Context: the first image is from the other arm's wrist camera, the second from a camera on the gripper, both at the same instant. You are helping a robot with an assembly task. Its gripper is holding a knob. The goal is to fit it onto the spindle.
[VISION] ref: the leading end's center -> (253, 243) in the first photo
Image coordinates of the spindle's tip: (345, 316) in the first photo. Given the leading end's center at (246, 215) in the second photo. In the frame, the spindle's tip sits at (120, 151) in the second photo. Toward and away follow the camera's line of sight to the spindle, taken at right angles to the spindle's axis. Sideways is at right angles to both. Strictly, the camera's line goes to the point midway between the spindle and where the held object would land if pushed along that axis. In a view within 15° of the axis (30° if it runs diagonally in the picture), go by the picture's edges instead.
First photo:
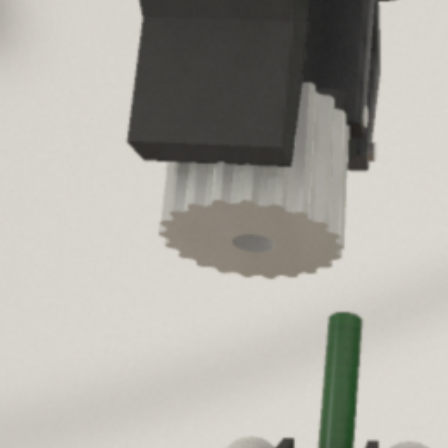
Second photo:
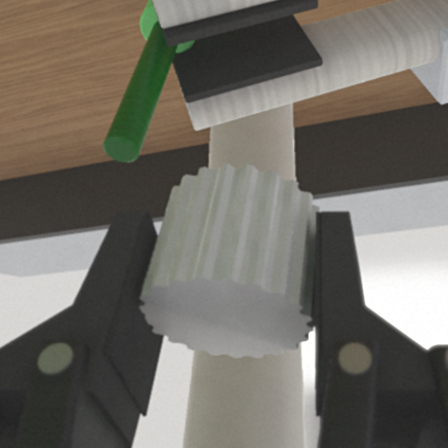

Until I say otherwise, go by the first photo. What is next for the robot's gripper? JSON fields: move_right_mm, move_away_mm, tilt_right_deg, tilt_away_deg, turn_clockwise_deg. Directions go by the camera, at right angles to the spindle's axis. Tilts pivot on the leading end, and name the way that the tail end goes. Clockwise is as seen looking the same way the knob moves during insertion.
{"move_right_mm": 17.9, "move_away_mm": 20.0, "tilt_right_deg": 2, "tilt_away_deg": -2, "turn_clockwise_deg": 0}
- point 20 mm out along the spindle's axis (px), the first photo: (352, 224)
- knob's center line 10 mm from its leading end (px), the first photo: (257, 191)
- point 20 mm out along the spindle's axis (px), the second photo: (88, 233)
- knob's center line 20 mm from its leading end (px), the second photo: (230, 303)
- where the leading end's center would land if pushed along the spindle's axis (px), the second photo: (249, 196)
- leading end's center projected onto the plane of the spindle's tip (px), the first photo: (250, 271)
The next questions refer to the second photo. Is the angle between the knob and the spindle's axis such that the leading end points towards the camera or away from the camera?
towards
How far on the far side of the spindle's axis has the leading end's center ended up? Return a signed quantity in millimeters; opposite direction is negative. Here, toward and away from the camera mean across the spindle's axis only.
3
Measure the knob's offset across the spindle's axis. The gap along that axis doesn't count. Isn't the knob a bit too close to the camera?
No
